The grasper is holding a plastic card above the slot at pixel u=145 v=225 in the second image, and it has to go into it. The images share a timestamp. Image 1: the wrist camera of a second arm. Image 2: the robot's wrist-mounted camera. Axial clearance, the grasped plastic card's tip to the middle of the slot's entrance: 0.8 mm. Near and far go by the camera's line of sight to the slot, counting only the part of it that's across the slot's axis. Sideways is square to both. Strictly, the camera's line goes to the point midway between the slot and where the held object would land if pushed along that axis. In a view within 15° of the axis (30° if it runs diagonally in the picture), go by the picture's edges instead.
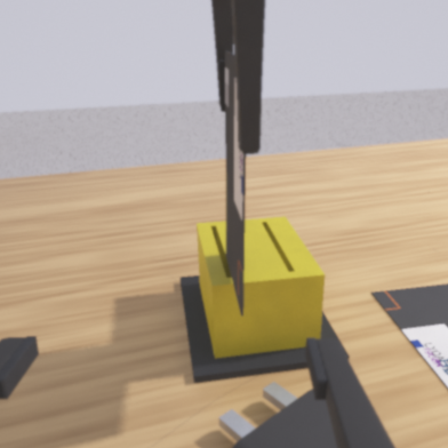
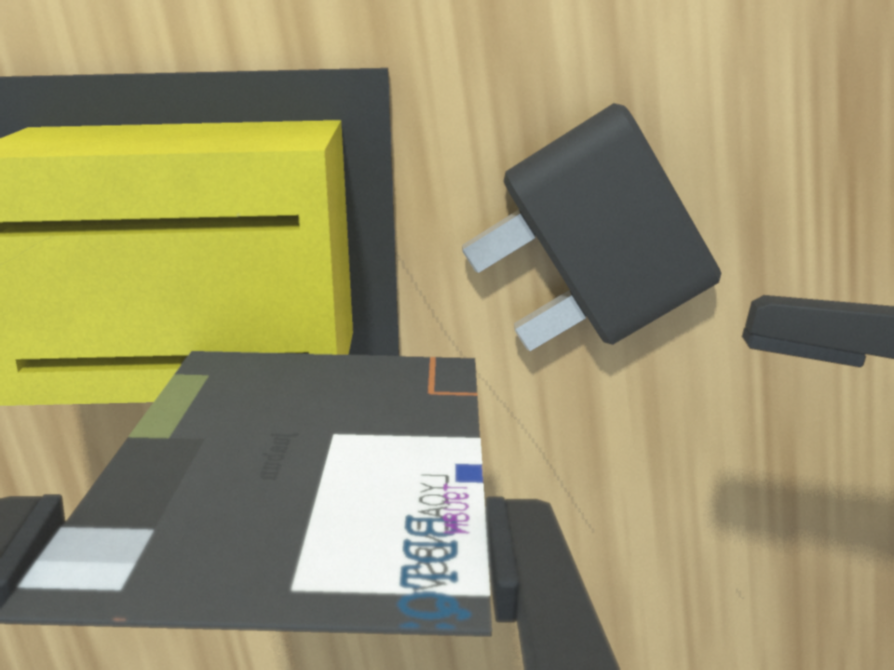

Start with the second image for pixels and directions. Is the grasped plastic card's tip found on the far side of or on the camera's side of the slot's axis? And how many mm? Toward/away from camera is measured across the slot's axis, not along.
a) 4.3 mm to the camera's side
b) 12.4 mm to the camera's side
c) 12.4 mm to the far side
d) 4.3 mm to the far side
d
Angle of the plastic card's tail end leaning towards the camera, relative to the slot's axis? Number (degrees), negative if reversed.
1
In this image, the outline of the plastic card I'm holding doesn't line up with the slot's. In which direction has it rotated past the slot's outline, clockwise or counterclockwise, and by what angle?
Clockwise, 3°.
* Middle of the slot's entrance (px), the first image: (276, 244)
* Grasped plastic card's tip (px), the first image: (233, 281)
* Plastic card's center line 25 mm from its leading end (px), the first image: (233, 224)
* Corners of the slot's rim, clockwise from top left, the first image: (261, 222), (266, 221), (295, 271), (288, 272)
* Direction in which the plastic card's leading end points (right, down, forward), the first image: [-0.02, 0.91, 0.42]
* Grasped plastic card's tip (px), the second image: (333, 356)
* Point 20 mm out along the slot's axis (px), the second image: (113, 255)
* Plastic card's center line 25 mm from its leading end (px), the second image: (316, 407)
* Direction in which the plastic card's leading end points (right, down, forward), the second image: [0.01, -0.32, 0.95]
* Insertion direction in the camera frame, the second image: [-0.02, -0.34, 0.94]
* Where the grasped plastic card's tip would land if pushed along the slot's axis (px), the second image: (333, 354)
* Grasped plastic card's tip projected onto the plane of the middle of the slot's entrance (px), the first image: (233, 283)
